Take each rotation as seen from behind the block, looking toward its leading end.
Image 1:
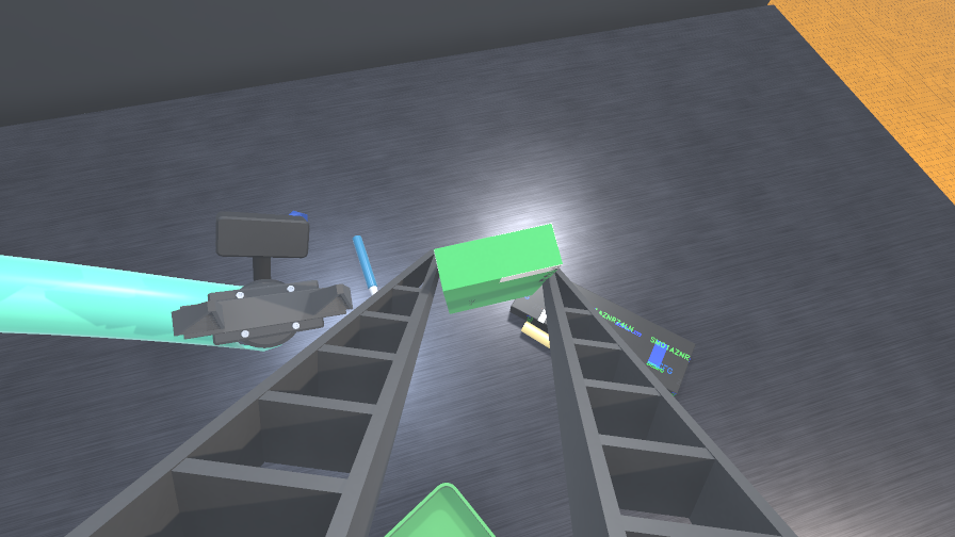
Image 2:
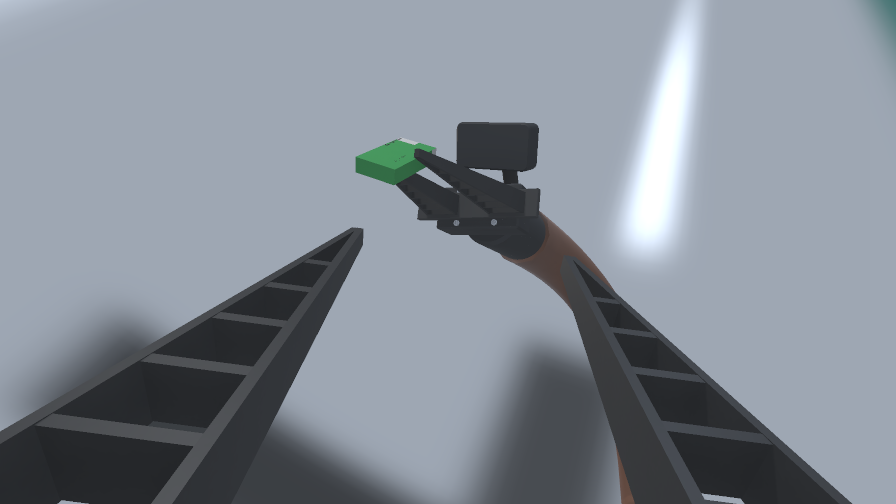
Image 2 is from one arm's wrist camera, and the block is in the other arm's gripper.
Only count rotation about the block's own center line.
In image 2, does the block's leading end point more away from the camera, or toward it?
toward
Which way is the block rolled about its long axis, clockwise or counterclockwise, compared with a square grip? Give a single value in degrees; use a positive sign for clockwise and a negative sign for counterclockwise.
-21
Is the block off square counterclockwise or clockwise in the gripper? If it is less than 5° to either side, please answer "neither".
counterclockwise
